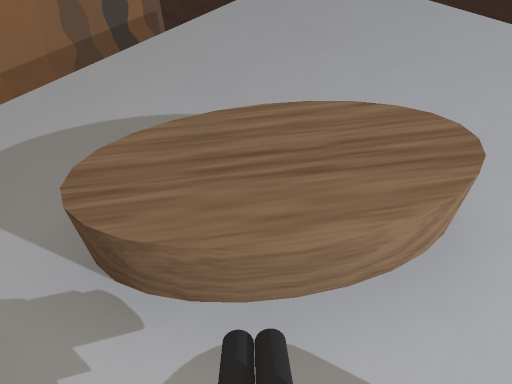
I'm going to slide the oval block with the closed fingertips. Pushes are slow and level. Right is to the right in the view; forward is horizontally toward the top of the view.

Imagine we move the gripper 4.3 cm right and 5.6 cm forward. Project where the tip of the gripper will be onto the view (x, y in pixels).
[364, 204]

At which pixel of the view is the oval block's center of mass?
[279, 193]

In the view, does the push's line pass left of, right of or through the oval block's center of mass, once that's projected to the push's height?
Right of it

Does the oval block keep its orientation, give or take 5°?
No.
